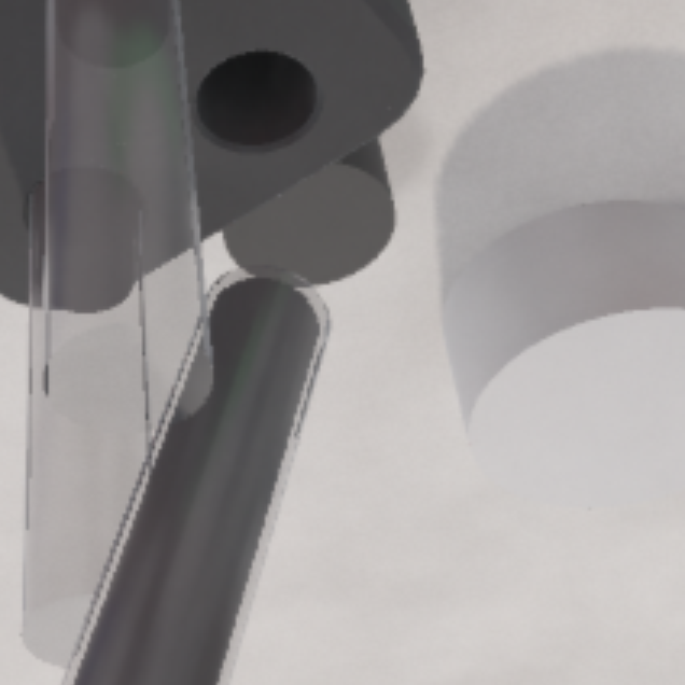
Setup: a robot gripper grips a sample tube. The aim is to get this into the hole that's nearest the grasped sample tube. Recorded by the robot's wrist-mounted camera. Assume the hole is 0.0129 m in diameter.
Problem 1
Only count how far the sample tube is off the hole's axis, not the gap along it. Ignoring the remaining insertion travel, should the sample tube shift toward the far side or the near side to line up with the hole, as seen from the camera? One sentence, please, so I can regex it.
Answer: It should shift toward the near side.
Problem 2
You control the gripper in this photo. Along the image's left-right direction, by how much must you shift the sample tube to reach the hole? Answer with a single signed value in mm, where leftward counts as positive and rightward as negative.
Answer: -2 mm
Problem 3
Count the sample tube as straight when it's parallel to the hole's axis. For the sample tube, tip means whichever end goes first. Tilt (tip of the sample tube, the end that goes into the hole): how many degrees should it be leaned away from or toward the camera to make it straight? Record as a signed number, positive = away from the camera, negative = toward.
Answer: -5.4°
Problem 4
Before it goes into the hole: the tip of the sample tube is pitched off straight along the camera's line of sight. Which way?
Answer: Away from the lens
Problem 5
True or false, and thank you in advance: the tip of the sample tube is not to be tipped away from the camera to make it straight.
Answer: True
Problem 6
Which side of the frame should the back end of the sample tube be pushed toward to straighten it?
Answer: Right
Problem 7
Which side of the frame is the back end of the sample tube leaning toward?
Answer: Left
